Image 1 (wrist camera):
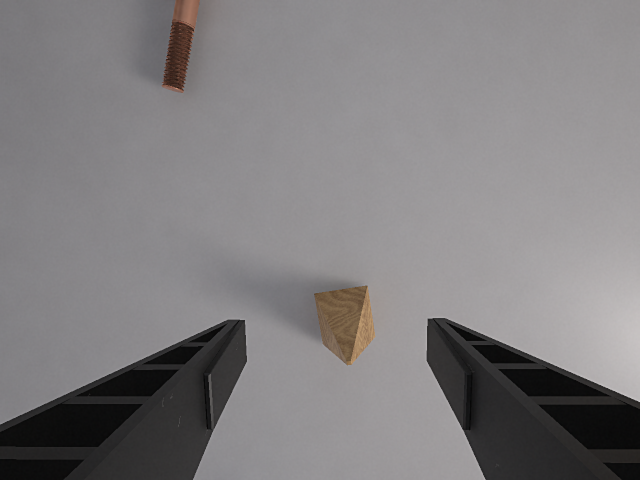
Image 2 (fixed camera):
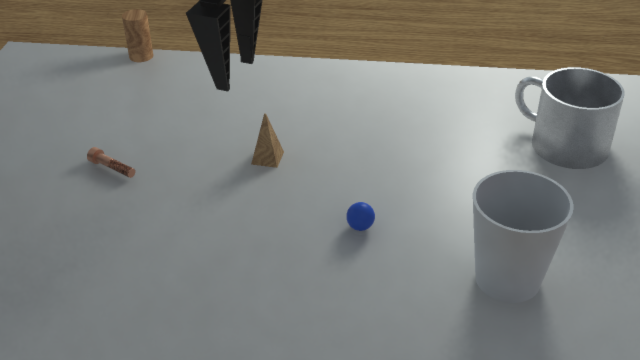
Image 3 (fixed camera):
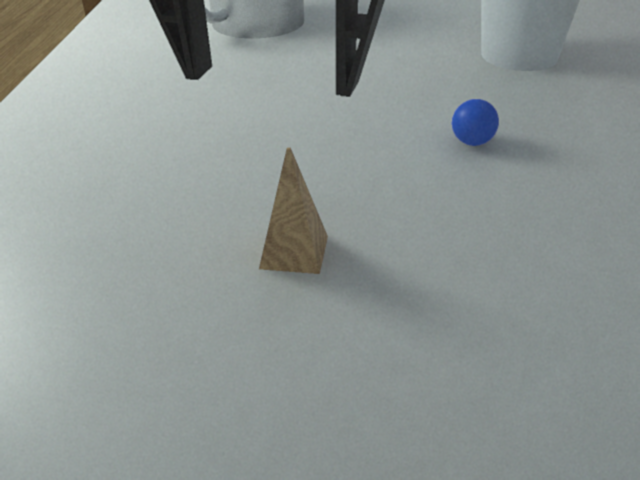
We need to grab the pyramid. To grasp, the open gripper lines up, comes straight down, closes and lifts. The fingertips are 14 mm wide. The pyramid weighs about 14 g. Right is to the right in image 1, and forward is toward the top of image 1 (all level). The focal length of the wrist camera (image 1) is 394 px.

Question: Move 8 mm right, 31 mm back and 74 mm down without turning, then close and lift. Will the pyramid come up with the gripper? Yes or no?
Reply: Yes

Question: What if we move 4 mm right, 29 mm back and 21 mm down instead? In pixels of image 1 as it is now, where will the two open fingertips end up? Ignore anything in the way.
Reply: (270, 391) and (420, 391)

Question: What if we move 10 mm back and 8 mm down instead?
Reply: (252, 358) and (419, 358)

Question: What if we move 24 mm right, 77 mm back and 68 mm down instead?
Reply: (326, 431) and (437, 432)

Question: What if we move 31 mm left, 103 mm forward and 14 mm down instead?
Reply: (147, 6) and (326, 0)
